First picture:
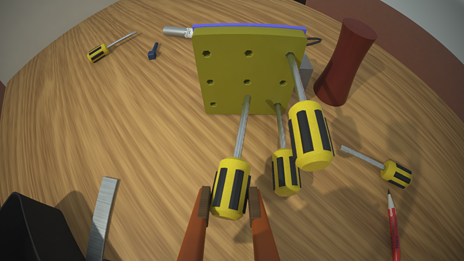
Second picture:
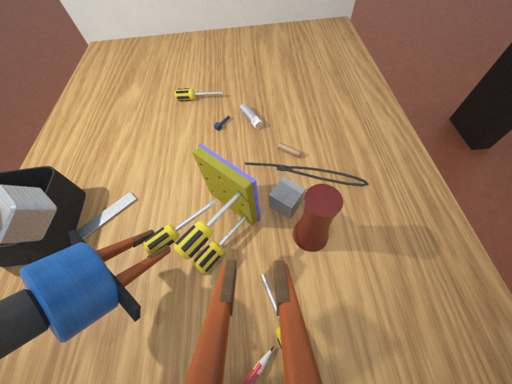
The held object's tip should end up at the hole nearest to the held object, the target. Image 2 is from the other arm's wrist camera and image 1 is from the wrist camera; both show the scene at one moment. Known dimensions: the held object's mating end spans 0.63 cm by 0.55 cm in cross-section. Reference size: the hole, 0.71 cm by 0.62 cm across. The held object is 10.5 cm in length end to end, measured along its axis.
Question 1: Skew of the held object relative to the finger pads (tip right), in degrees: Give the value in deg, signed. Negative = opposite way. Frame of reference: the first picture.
+10
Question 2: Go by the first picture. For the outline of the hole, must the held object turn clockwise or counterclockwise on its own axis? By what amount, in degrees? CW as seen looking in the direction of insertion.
Hard to tell from this view: probably between 34° clockwise and 17° counterclockwise. A closer look or another angle would help.
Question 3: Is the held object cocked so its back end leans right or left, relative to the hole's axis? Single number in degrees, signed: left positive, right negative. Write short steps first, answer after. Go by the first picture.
Tip at (247, 96)
50 mm back along its center line: (238, 145)
If it were straight, that would be at (249, 146)
The difference has a component of 10.8 px left
At about 1.32 px/mm, that's 10.8 / 1.32 = 8.2 mm
Its back end leans asin(8.2 / 50) = 9° that way, so its tip points right
Answer: +9
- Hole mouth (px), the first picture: (247, 82)
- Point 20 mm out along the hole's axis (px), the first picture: (248, 98)
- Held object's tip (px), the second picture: (215, 200)
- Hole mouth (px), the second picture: (224, 192)
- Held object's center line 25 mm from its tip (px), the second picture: (200, 211)
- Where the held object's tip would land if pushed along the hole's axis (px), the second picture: (224, 192)
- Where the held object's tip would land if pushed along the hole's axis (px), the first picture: (247, 82)
